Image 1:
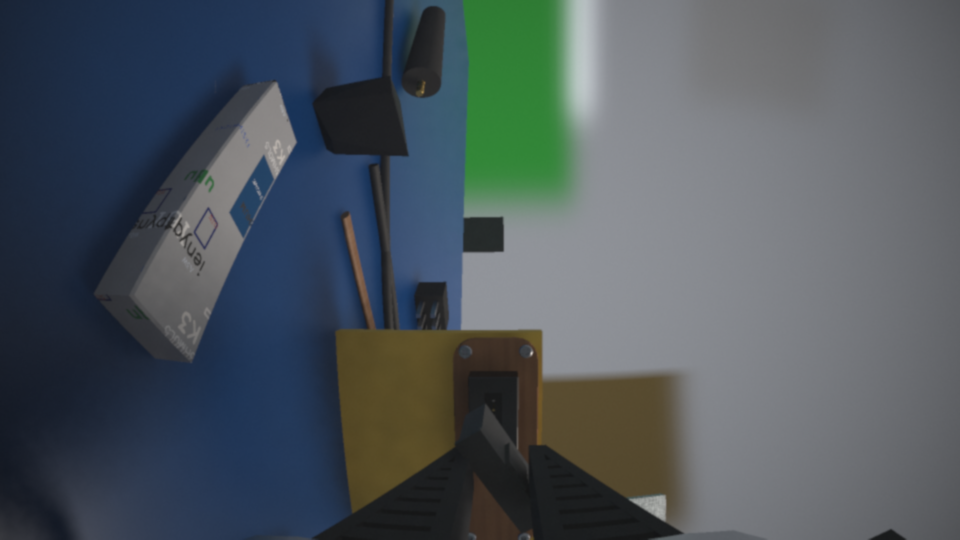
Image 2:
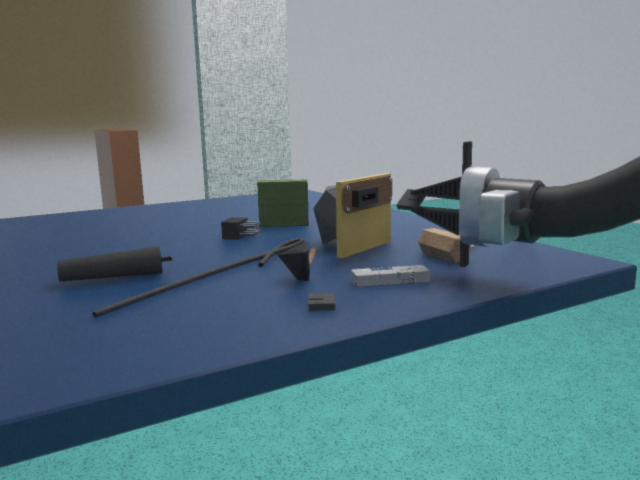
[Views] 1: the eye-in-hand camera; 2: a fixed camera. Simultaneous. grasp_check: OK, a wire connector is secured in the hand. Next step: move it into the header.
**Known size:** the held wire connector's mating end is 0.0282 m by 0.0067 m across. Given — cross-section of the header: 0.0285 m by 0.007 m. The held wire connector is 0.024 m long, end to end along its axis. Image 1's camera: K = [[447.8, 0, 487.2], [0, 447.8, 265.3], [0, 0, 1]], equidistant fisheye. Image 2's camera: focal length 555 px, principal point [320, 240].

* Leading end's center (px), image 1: [502, 447]
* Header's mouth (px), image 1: [493, 425]
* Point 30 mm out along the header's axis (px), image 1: [491, 454]
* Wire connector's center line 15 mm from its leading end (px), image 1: [502, 469]
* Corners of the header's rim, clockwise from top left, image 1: [484, 393], [501, 392], [502, 456], [485, 456]
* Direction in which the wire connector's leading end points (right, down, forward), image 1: [0.04, 0.01, 1.00]
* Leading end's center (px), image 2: [402, 198]
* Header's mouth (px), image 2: [369, 196]
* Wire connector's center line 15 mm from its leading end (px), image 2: [413, 199]
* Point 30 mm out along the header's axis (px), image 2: [389, 198]
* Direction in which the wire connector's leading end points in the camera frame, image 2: [-0.76, -0.13, 0.63]
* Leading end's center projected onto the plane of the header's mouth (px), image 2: [362, 195]
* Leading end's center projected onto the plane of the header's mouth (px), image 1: [503, 393]
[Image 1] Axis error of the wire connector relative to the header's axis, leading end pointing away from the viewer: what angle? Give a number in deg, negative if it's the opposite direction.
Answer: 1
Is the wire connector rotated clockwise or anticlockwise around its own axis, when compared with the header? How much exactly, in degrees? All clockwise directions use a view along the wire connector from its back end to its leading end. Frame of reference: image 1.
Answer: 32 deg anticlockwise
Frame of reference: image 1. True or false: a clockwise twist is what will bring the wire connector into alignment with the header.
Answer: True
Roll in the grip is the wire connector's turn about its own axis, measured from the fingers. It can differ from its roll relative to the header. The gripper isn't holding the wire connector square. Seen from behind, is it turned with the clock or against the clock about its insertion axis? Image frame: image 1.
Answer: It's turned against the clock.
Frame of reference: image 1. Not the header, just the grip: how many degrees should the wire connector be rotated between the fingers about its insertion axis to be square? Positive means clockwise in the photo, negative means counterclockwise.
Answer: 31°
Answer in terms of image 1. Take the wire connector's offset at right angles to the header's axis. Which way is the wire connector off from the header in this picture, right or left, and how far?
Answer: Right, 3.4 mm
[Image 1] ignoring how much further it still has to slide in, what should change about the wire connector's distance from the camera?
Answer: make it farther
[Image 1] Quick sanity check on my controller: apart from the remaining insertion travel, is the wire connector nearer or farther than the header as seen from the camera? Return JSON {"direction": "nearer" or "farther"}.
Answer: {"direction": "nearer"}
